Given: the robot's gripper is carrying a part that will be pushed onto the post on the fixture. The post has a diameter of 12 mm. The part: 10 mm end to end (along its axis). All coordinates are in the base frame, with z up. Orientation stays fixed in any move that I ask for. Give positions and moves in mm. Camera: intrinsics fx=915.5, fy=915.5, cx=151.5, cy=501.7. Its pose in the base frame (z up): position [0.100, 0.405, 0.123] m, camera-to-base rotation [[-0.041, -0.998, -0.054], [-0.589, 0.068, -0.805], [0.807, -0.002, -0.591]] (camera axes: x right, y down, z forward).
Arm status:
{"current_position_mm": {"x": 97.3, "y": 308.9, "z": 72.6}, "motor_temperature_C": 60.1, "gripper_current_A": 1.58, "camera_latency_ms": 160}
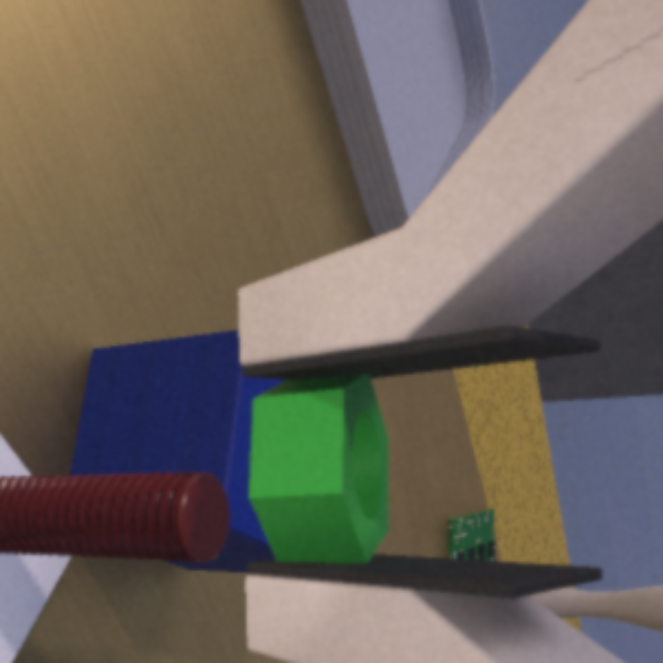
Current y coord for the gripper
308.9 mm
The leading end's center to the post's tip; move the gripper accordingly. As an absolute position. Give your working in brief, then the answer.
Now at {"x": 97.3, "y": 308.9, "z": 72.6}
Move by {"x": -5.9, "y": -4.5, "z": -13.2}
x: 97.3 - 5.9 = 91.4
y: 308.9 - 4.5 = 304.4
z: 72.6 - 13.2 = 59.4
Answer: {"x": 91.4, "y": 304.4, "z": 59.4}
